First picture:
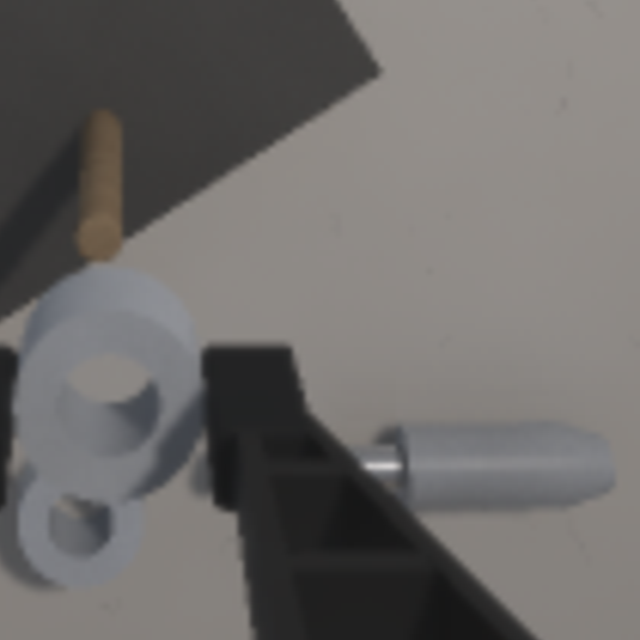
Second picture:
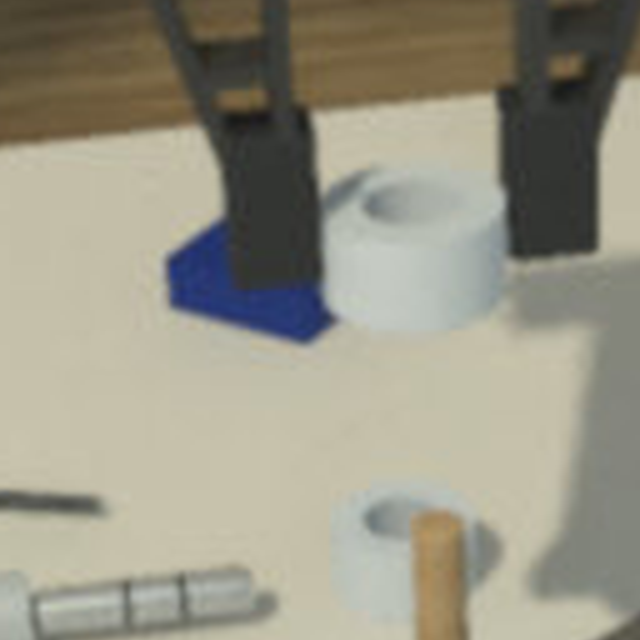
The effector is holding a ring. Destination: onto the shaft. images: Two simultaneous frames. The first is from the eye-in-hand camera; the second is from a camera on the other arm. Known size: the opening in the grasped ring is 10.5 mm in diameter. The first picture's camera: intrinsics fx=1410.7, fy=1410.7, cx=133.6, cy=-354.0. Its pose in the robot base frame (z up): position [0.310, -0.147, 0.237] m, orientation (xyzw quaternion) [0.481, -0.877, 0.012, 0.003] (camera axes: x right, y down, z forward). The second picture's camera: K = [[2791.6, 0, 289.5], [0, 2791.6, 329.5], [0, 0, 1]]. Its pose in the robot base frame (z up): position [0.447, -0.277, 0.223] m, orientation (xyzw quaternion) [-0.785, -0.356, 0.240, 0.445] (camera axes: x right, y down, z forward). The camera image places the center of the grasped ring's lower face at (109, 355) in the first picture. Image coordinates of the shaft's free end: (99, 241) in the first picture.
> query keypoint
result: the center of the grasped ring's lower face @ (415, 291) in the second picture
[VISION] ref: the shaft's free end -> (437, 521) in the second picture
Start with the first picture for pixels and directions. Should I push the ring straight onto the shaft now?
Yes. It's lined up and straight, so slide it straight on.
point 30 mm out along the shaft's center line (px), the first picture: (97, 352)
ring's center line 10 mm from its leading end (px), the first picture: (109, 403)
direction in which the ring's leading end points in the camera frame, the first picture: [-0.02, 0.01, 1.00]
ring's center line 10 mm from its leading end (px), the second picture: (411, 207)
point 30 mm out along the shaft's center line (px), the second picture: (428, 285)
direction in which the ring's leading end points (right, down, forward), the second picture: [0.06, 0.87, 0.48]
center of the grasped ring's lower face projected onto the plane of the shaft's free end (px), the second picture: (425, 518)
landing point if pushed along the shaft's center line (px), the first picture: (109, 247)
